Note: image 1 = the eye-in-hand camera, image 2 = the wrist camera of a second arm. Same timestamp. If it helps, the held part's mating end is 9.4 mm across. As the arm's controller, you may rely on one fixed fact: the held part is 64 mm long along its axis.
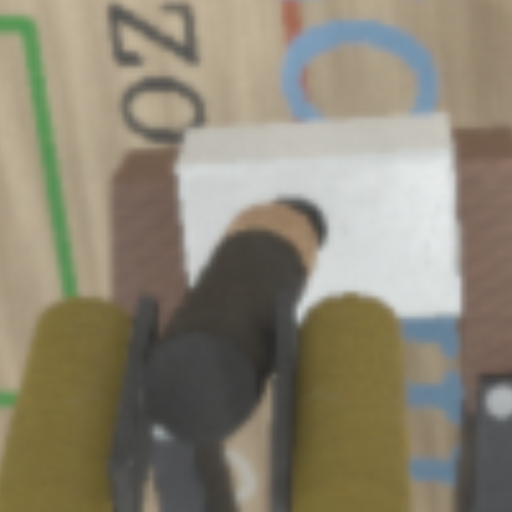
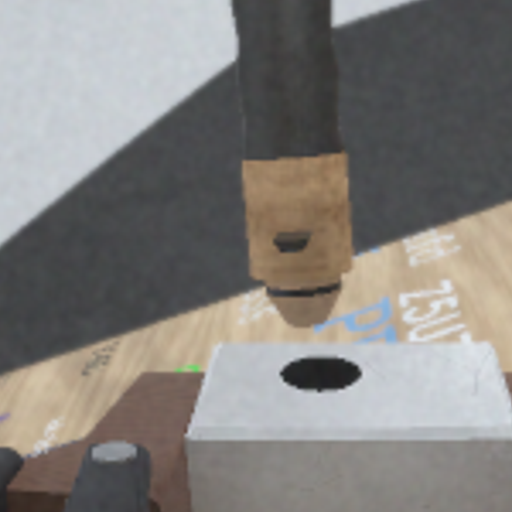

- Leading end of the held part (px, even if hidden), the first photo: (276, 237)
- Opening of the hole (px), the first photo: (290, 230)
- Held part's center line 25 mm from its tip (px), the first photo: (251, 286)
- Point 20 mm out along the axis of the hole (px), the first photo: (286, 290)
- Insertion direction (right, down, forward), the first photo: [-0.04, -0.34, 0.94]
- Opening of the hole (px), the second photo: (321, 373)
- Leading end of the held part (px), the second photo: (307, 322)
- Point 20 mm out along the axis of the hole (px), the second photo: (318, 218)
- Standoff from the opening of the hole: 6.2 mm
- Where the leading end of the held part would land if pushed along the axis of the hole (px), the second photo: (308, 367)
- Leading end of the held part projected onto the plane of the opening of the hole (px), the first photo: (277, 220)

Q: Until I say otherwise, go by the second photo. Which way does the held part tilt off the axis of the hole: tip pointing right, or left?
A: Right

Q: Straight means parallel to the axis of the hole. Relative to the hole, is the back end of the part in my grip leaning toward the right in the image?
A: No

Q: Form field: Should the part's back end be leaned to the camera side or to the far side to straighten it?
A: The back end should be leaned 10° to the camera side.

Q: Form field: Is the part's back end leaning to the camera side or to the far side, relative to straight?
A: The back end leans 10° to the far side.

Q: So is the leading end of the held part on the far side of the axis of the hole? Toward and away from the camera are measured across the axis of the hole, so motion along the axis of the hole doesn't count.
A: Yes

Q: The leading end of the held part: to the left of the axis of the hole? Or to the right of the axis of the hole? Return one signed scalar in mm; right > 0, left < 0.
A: -1.6

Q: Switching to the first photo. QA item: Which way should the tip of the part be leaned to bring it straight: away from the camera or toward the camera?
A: The tip should be leaned 9° toward the camera.

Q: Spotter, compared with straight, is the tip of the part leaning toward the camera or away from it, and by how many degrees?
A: Away from the camera, 9°

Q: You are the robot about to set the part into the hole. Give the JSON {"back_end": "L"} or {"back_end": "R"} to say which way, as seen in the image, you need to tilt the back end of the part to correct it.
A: {"back_end": "R"}

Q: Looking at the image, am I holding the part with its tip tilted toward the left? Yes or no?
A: No
